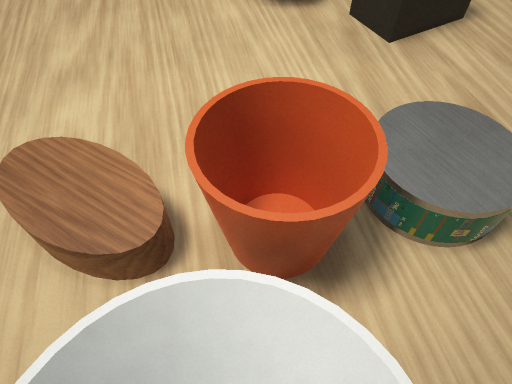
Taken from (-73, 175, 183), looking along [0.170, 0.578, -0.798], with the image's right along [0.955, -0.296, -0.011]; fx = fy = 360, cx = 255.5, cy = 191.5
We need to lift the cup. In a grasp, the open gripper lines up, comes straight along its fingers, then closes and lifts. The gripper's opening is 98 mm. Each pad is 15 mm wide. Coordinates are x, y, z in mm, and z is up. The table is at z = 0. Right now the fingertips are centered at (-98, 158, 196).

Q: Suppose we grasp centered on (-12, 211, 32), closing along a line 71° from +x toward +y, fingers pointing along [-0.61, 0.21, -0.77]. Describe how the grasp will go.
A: A finger hits the cup on the way in.
